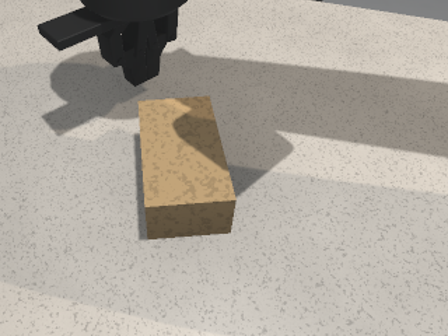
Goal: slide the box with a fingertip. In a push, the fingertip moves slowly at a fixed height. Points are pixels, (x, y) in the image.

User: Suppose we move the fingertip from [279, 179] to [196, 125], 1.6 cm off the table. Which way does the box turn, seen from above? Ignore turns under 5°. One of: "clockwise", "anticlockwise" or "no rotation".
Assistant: anticlockwise
